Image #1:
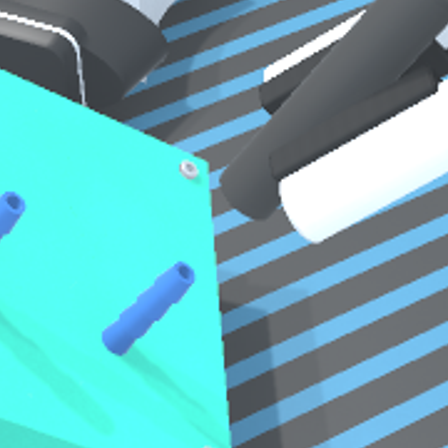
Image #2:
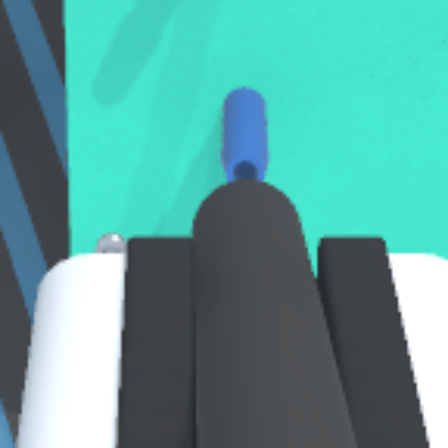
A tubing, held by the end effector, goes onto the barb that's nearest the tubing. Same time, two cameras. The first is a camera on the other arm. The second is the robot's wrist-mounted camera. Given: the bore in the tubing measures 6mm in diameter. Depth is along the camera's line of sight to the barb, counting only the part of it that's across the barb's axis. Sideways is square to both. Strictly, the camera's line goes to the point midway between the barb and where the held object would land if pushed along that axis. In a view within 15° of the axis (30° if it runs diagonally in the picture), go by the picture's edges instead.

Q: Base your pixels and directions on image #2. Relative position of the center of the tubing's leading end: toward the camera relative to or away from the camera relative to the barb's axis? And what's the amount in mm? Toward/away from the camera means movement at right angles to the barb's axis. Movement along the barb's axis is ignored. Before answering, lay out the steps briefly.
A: Image #2: leading end at (246, 232), barb at (245, 173)
Image #1: leading end at (245, 195), barb at (185, 272)
Let g be the gap along the axis, d the offset away from image #2's camera, and s the offset to the right in image #2
s ≈ 0.1 mm
In image #2 it looks 5.2 mm out along the axis: 0.37 g + 0.93 d = 5.2
In image #1 it looks 15.2 mm out along the axis: 0.79 g + 0.36 d + 0.5 s = 15.2
Solving: g = 20.3 mm, d = -2.5 mm
So: Toward, 2.5 mm
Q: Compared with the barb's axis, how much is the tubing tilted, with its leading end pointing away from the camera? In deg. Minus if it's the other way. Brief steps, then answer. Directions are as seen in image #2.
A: Leading end at (246, 232)
30 mm back along its center line: (272, 417)
If it were straight, that would be at (249, 427)
The difference has a component of 9.1 px toward the camera
At about 14.24 px/mm, that's 9.1 / 14.24 = 0.6 mm
Its rear end leans asin(0.6 / 30) = 1° that way, so its leading end points away from the camera
So: 1
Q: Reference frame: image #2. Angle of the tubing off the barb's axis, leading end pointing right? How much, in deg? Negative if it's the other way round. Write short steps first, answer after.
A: Leading end at (246, 232)
30 mm back along its center line: (272, 417)
If it were straight, that would be at (249, 427)
The difference has a component of 22.6 px right
At about 14.51 px/mm, that's 22.6 / 14.51 = 1.6 mm
Its rear end leans asin(1.6 / 30) = 3° that way, so its leading end points left
So: -3
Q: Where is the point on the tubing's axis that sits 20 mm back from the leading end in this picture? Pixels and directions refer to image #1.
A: (319, 114)
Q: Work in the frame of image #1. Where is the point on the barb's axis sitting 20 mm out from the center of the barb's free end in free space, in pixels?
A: (256, 202)
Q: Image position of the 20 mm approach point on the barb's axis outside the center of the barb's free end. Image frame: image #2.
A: (246, 257)
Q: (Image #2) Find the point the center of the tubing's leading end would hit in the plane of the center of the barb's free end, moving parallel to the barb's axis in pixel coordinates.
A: (245, 151)
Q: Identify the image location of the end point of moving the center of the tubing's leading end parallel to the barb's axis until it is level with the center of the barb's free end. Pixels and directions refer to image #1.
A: (172, 267)
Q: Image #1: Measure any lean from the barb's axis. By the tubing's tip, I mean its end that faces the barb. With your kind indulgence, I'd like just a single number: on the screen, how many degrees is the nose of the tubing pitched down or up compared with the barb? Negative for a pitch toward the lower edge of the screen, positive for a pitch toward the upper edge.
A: -3°
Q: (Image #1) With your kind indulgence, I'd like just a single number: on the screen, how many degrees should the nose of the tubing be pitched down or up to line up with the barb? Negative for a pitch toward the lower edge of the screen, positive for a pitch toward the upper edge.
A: +3°
